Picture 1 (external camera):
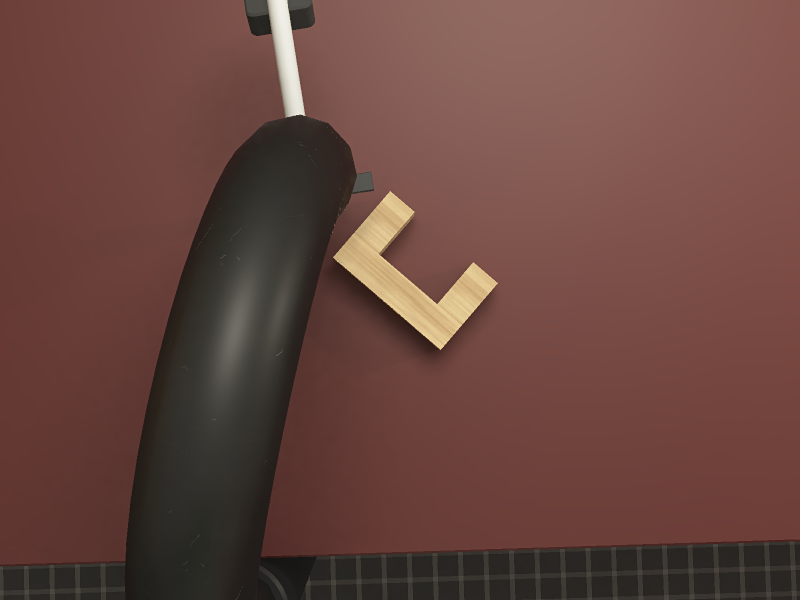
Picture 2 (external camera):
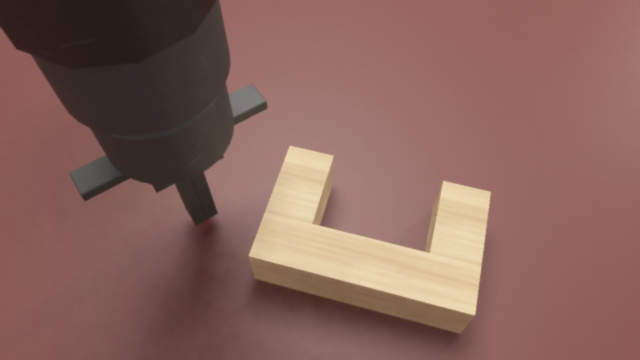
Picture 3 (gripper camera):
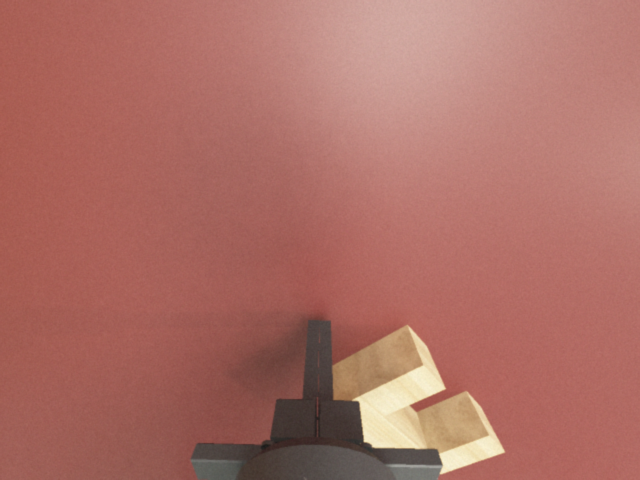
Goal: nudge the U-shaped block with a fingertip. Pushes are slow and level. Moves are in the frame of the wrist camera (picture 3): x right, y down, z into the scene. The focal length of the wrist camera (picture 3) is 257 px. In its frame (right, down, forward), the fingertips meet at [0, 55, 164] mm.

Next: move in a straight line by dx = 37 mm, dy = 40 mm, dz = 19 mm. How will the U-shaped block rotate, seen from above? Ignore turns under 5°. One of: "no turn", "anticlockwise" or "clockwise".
no turn

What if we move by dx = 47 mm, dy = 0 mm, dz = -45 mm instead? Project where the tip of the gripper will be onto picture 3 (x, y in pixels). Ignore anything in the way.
[419, 357]
